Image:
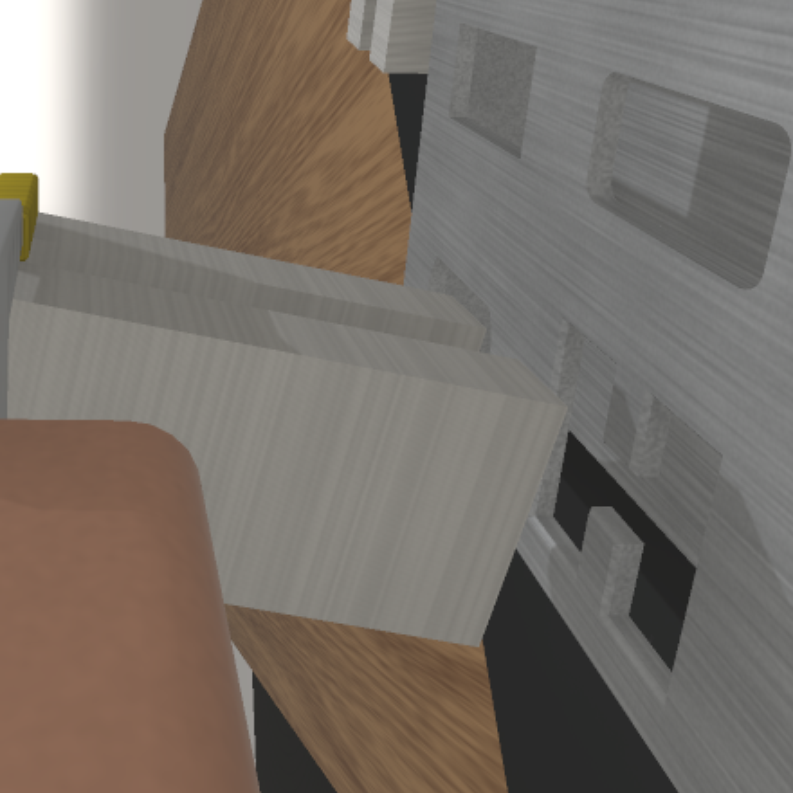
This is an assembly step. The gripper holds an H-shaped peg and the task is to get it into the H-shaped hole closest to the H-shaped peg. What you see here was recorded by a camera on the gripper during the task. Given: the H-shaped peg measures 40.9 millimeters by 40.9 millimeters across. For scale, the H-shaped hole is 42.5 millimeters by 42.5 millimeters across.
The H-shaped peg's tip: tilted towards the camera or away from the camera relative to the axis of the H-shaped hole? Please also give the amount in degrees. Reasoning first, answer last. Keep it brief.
If it were straight, the H-shaped peg would be seen about 68° from end-on
It's seen about 62° from end-on
Its tail end leans 68 - 62 = 6° towards the camera, so its tip points away from the camera
So: 6 degrees away

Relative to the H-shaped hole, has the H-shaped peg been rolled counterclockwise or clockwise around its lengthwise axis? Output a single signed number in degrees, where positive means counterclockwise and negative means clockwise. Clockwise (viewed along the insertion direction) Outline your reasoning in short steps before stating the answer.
Across its tip, its midline runs from (428, 557) to (502, 343)
Matched to the H-shaped hole, that would run from (426, 553) to (504, 345)
So it's rolled about 2° counterclockwise
So: 2

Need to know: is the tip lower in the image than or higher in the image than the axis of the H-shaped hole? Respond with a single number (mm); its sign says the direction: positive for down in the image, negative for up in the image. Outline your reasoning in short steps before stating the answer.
Tip at (464, 453), H-shaped hole at (607, 492)
Gap along the axis ≈ 26.1 mm
Pushed straight in, it lands at (617, 454)
Its miss has a component of 38.5 px up in the image
Scale that way ≈ 6.32 px/mm
Offset = 38.5 / 6.32 = 6.1 mm
So: -6.1

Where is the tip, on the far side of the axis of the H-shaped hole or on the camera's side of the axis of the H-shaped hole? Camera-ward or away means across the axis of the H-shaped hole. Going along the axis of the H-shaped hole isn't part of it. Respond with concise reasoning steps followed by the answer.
Tip at (464, 453), H-shaped hole at (607, 492)
Gap along the axis ≈ 26.1 mm
Pushed straight in, it lands at (617, 454)
Its miss has a component of 16.0 px towards the camera
Scale that way ≈ 3.29 px/mm
Offset = 16.0 / 3.29 = 4.9 mm
So: camera's side

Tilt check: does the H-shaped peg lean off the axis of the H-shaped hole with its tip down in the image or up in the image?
down

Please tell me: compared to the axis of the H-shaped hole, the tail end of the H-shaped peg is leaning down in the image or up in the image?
up

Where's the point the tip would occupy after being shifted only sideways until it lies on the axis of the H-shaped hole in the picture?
(457, 491)
